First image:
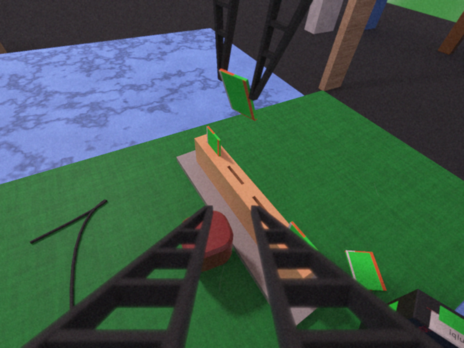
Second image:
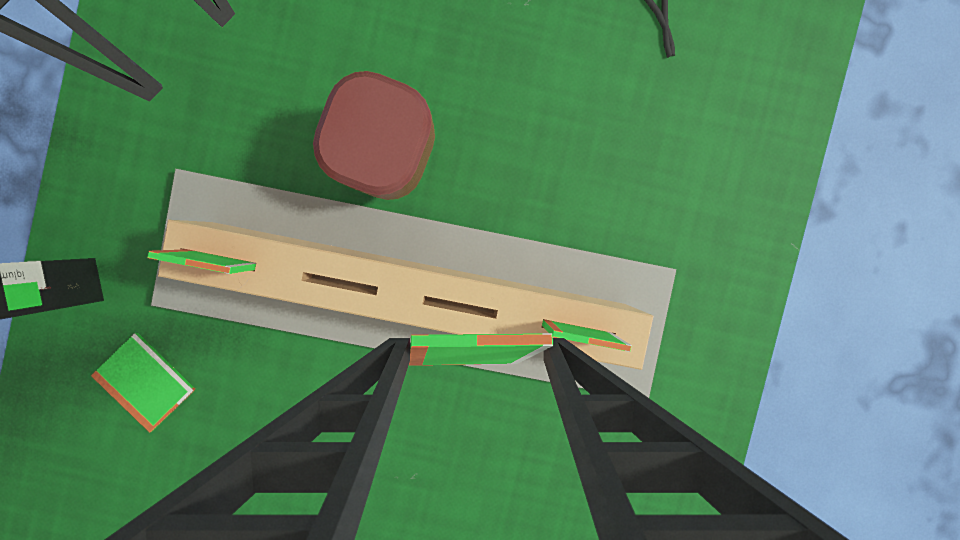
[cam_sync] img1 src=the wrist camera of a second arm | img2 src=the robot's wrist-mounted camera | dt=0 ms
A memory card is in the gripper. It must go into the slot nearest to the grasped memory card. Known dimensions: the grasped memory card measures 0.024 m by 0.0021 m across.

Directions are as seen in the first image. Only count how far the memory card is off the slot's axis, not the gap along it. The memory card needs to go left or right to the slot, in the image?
Left
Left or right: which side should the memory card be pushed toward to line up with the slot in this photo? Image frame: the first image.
left
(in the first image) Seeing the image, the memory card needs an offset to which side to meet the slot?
The left
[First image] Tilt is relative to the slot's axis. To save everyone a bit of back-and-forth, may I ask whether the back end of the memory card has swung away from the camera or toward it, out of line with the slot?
Toward
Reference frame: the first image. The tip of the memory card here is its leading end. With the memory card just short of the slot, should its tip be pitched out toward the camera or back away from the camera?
Out toward the camera
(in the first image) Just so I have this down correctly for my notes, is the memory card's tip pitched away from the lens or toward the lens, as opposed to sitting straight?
Away
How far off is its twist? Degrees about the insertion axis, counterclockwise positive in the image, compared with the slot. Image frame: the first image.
+11.5
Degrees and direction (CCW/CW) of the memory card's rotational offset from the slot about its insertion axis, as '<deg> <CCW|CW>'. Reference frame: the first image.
11.5 CCW
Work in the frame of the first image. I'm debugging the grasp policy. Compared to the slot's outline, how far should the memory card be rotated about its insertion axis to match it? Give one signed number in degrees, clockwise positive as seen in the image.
11.5°
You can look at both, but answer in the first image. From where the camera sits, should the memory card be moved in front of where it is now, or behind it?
in front
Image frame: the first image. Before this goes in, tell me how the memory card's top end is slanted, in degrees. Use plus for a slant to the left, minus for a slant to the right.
+16.4°
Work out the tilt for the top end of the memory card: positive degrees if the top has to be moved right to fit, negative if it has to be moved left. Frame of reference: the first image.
+16.4°
